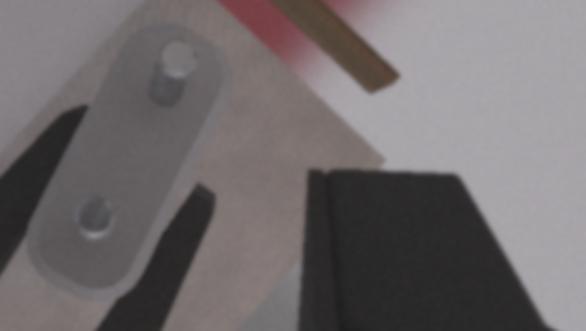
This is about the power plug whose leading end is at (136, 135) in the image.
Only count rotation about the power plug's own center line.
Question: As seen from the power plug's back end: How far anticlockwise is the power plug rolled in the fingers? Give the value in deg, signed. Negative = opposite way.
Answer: -8
